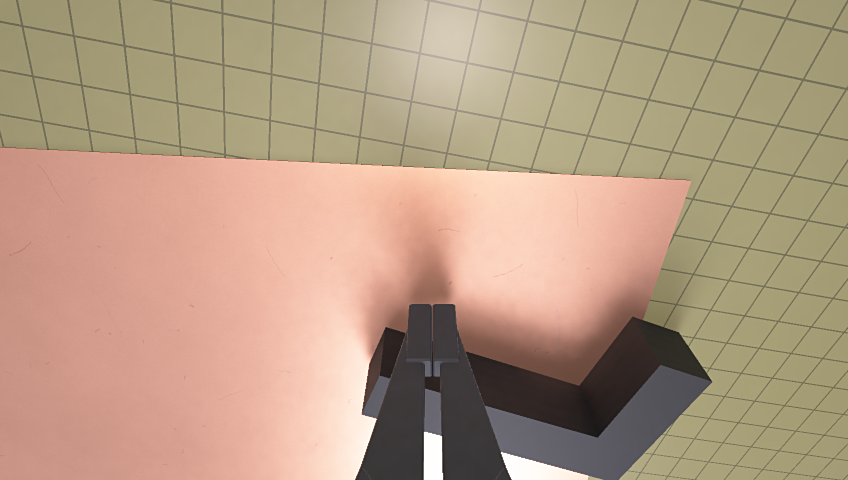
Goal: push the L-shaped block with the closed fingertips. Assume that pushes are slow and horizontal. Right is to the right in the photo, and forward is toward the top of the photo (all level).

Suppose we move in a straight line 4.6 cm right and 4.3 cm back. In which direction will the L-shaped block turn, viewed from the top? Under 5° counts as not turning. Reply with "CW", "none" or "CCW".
CCW

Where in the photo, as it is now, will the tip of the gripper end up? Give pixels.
(550, 401)

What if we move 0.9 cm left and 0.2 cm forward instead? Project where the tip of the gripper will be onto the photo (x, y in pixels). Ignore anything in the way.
(405, 307)

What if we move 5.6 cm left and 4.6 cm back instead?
(285, 404)

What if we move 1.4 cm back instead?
(431, 342)

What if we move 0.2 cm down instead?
(432, 309)
